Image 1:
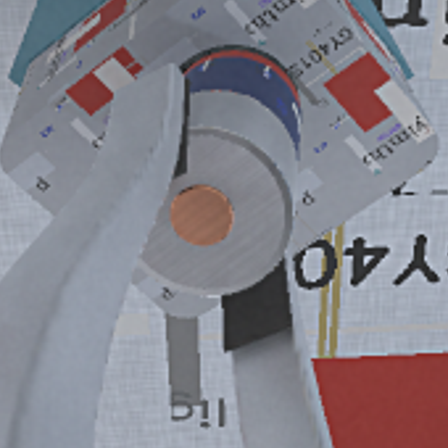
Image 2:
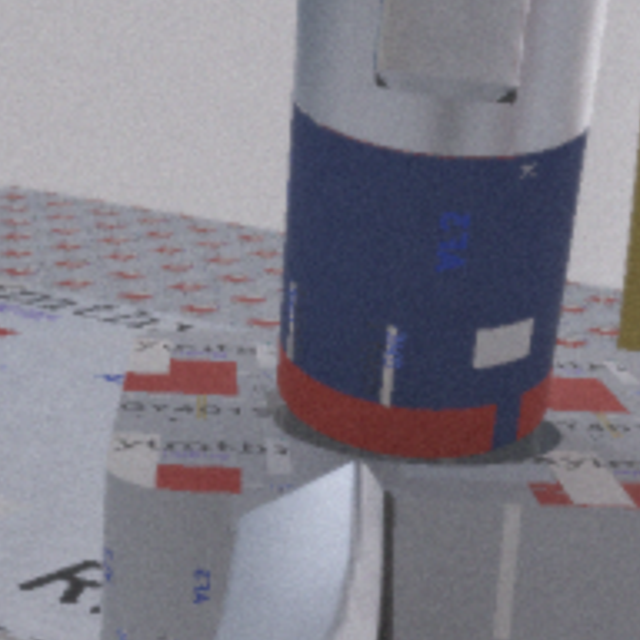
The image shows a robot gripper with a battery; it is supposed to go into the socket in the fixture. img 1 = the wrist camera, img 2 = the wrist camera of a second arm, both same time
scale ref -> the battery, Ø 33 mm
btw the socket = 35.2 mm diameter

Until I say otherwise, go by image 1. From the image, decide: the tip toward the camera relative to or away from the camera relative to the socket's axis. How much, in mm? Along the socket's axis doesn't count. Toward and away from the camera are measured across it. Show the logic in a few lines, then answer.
Image 1: tip at (235, 114), socket at (230, 106)
Image 2: tip at (412, 387), socket at (417, 424)
Let g be the gap along the axis, d the offset away from image 1's camera, and s the offset to the right in image 1
s ≈ 0.9 mm
In image 1 it looks 2.0 mm out along the axis: 0.5 g + 0.86 d = 2.0
In image 2 it looks 4.4 mm out along the axis: 0.97 g + 0.23 d + 0.11 s = 4.4
Solving: g = 4.5 mm, d = -0.3 mm
=> toward, 0.3 mm
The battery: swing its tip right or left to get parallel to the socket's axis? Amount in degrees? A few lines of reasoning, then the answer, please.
Tip at (235, 114)
50 mm back along its center line: (210, 190)
If it were straight, that would be at (252, 242)
The difference has a component of 35.4 px left
At about 5.13 px/mm, that's 35.4 / 5.13 = 6.9 mm
Its tail end leans asin(6.9 / 50) = 8° that way, so its tip points right
=> left, 8°
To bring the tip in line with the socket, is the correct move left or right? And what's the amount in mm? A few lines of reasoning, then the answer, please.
Tip at (235, 114), socket at (230, 106)
Gap along the axis ≈ 4.5 mm
Pushed straight in, it lands at (234, 105)
Its miss has a component of 3.6 px right
Scale that way ≈ 3.9 px/mm
Offset = 3.6 / 3.9 = 0.9 mm
=> left, 0.9 mm
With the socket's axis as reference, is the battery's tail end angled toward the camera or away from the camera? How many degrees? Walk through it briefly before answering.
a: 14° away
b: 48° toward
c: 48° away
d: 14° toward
Tip at (235, 114)
50 mm back along its center line: (210, 190)
If it were straight, that would be at (252, 242)
The difference has a component of 50.9 px toward the camera
At about 4.15 px/mm, that's 50.9 / 4.15 = 12.3 mm
Its tail end leans asin(12.3 / 50) = 14° that way, so its tip points away from the camera
=> d
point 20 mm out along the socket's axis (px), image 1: (236, 149)
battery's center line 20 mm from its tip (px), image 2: (427, 238)
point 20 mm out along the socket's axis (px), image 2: (430, 263)
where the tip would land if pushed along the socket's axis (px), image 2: (409, 423)
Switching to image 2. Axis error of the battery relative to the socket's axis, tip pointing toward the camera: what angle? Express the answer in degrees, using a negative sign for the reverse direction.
-16
